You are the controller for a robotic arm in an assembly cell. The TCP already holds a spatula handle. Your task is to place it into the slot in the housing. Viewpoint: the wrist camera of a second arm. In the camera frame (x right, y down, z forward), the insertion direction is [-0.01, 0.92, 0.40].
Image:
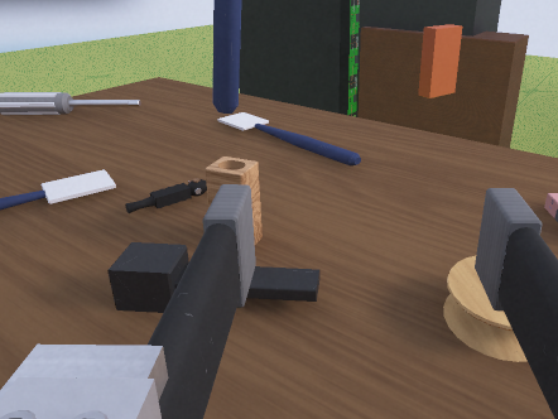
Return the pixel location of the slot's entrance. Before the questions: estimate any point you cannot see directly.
(231, 165)
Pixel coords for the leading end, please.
(225, 111)
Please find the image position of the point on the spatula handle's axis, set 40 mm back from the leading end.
(227, 28)
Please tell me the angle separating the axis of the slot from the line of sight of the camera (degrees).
67°
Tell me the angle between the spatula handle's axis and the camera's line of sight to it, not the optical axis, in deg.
73°
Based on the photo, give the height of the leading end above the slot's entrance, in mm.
29.5 mm
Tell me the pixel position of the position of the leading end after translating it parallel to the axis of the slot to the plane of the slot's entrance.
(230, 166)
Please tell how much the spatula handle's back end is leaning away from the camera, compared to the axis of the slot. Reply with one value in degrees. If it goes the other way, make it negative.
0
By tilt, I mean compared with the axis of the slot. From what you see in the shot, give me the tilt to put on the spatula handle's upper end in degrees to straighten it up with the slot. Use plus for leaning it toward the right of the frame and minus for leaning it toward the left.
-6°
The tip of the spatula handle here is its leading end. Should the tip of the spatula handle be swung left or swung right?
It should be swung right.
